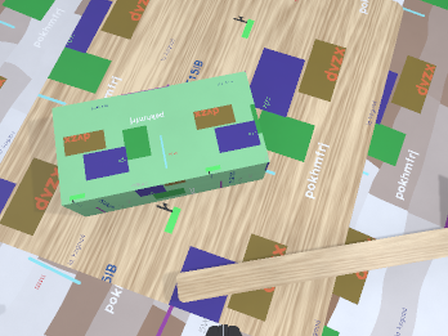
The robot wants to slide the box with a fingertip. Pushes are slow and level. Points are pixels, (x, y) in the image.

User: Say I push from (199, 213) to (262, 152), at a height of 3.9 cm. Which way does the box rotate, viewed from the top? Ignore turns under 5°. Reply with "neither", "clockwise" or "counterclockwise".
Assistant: counterclockwise
